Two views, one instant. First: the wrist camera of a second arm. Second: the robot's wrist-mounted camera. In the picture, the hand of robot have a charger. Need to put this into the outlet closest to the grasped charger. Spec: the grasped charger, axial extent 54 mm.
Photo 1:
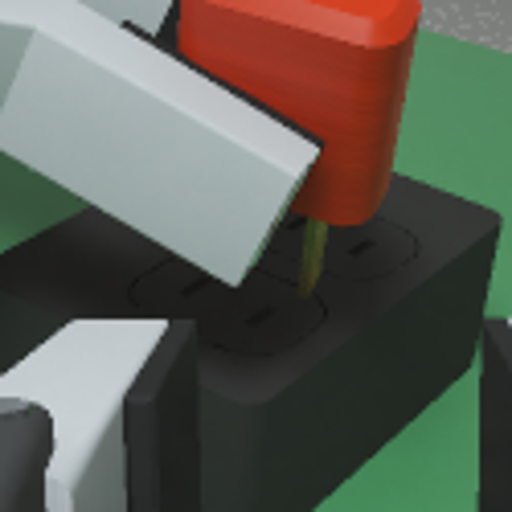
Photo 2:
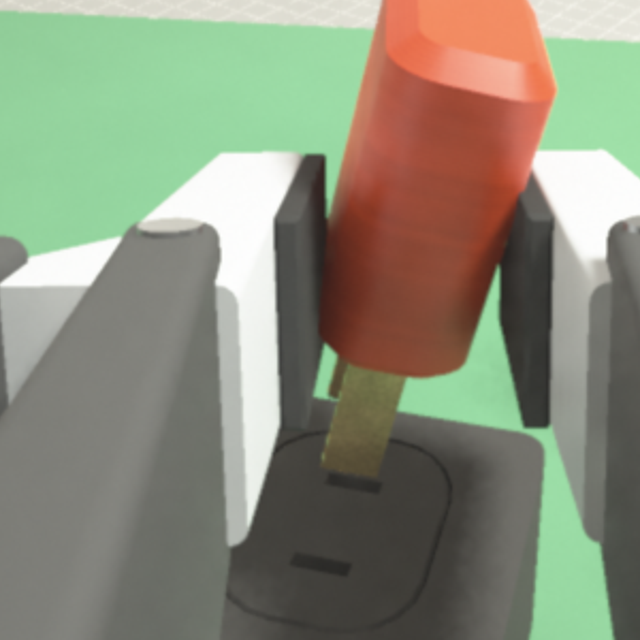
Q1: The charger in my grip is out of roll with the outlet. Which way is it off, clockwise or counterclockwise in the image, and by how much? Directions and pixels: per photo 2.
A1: Counterclockwise, by 15°.

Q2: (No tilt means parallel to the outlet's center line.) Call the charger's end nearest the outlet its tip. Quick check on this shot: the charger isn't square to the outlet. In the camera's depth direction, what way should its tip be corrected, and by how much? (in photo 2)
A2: Away from the camera, 3°

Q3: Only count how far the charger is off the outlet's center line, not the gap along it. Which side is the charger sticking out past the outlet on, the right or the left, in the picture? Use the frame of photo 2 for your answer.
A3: right

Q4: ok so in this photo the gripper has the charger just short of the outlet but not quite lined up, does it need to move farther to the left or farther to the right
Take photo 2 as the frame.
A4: farther to the left

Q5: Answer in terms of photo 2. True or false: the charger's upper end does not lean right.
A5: false

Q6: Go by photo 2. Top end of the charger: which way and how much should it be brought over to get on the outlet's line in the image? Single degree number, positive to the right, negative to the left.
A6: -15°

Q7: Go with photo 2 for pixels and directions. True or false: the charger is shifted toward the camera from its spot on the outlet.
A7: False

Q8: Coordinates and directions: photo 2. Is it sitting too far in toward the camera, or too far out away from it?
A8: Too far out away from it
